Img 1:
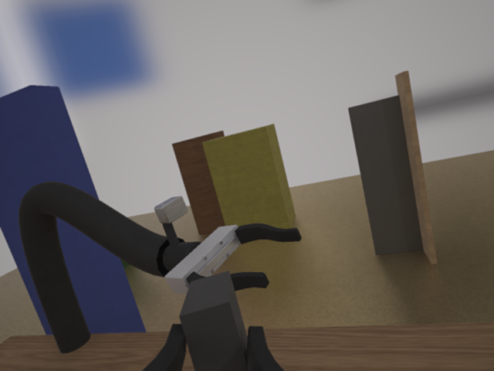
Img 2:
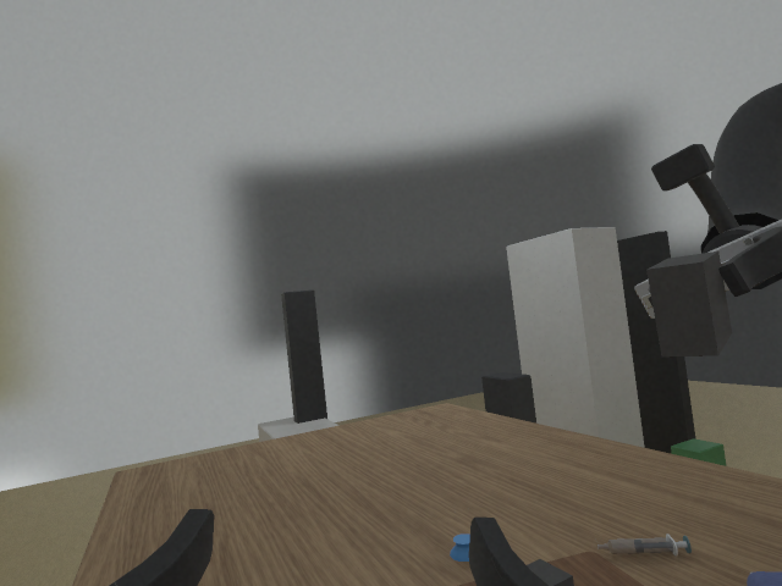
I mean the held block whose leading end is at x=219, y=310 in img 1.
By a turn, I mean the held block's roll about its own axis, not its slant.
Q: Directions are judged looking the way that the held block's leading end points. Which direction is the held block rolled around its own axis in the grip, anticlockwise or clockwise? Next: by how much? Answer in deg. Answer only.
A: 19° anticlockwise

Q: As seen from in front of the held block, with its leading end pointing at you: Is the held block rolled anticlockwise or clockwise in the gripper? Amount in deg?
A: 19° clockwise

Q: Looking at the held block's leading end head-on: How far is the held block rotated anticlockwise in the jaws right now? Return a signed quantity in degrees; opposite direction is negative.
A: -19

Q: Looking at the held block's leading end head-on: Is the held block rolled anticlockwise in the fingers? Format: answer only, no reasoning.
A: No
